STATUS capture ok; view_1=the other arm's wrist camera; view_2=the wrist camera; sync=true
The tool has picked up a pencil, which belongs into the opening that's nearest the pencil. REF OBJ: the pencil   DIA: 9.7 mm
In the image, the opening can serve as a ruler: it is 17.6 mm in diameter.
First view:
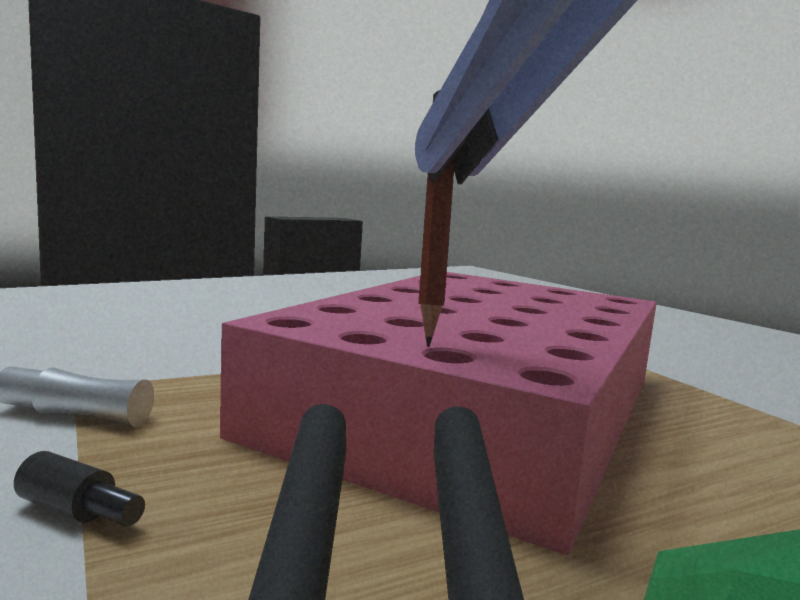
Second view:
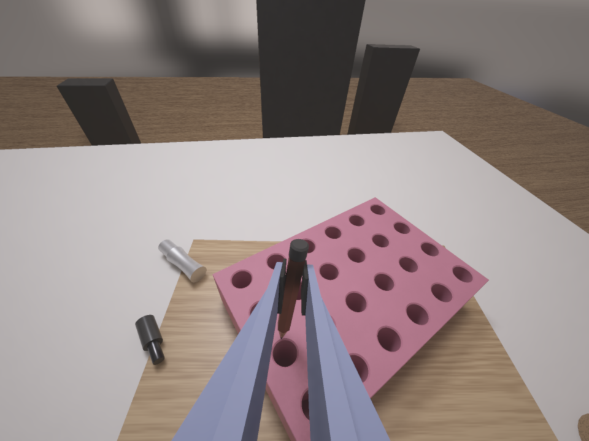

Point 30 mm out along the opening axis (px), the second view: (286, 337)
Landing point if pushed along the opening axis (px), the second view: (281, 338)
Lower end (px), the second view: (281, 338)
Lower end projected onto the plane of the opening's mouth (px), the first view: (428, 348)
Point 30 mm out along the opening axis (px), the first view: (456, 272)
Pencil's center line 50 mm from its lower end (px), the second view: (289, 296)
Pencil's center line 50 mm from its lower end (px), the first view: (438, 210)

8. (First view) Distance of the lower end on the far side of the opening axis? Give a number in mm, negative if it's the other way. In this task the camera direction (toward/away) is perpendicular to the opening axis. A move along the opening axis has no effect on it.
6.1
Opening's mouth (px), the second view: (285, 352)
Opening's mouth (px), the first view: (449, 355)

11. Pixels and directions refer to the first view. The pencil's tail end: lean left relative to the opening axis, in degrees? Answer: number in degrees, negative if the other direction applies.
1

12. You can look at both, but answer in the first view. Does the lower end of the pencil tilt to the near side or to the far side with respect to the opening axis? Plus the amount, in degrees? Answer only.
Near side, 10 deg
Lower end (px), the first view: (428, 346)
